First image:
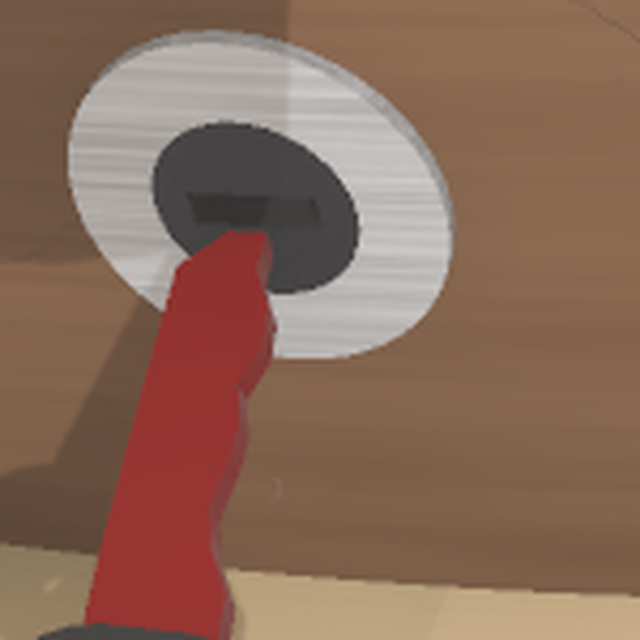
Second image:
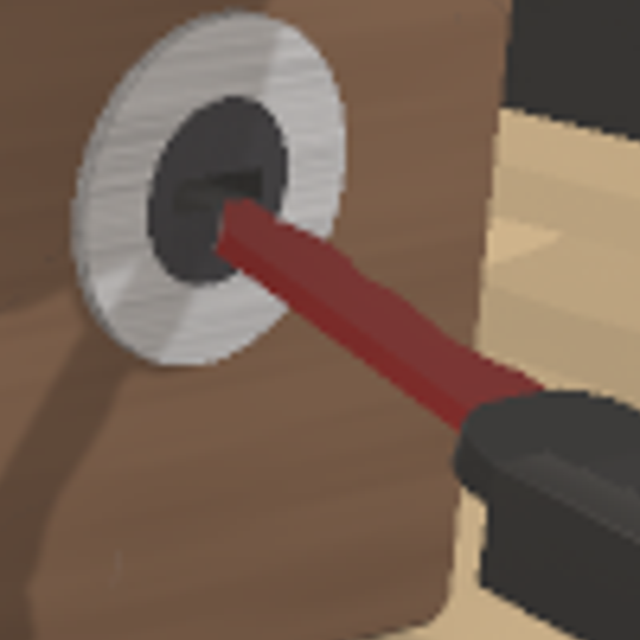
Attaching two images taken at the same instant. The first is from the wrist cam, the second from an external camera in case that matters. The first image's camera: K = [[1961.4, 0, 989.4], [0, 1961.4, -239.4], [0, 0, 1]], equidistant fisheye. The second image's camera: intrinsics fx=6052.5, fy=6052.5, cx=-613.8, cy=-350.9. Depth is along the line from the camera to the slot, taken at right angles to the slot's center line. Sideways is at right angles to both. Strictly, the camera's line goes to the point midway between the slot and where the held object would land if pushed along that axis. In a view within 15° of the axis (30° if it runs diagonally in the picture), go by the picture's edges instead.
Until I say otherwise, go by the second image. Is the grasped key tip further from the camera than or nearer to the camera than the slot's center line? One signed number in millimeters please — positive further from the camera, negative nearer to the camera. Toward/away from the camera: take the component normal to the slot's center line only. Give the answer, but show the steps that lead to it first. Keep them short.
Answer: The second image: tip at (233, 213), slot at (217, 191)
The first image: tip at (251, 241), slot at (254, 210)
Let g be the gap along the axis, d the offset away from the second image's camera, and s the offset downward in the second image
s ≈ 1.1 mm
In the second image it looks 1.6 mm out along the axis: 0.75 g + 0.66 d = 1.6
In the first image it looks 0.7 mm across the axis (right is positive): 0.99 d + 0.16 s = 0.7
Solving: g = 1.7 mm, d = 0.5 mm
So: 0.5
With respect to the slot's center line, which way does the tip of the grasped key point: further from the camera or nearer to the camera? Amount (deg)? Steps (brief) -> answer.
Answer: If it were straight, the grasped key would be seen about 49° from end-on
It's seen about 55° from end-on
Its rear end leans 55 - 49 = 6° further from the camera, so its tip points nearer to the camera
So: 6° nearer
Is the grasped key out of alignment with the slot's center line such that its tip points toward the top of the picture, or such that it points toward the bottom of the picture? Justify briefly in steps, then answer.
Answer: Tip at (233, 213)
30 mm back along its center line: (516, 420)
If it were straight, that would be at (534, 325)
The difference has a component of 95.2 px toward the bottom of the picture
At about 14.08 px/mm, that's 95.2 / 14.08 = 6.8 mm
Its rear end leans asin(6.8 / 30) = 13° that way, so its tip points toward the top of the picture
So: up
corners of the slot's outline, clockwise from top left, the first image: (186, 192), (315, 198), (323, 228), (195, 222)
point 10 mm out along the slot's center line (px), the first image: (210, 310)
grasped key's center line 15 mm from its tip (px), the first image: (202, 434)
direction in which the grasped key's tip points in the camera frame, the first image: [-0.02, -0.65, 0.76]
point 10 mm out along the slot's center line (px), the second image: (314, 227)
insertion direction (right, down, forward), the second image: [-0.60, -0.19, 0.77]
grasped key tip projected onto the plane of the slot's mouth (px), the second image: (216, 206)
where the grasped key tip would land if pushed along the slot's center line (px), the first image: (258, 224)
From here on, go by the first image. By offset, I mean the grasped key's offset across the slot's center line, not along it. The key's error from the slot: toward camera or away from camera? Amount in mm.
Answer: Away from camera, 1.0 mm.
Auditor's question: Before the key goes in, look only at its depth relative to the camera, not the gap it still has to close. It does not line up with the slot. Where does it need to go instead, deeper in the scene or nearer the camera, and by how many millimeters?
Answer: Nearer the camera, 1.0 mm
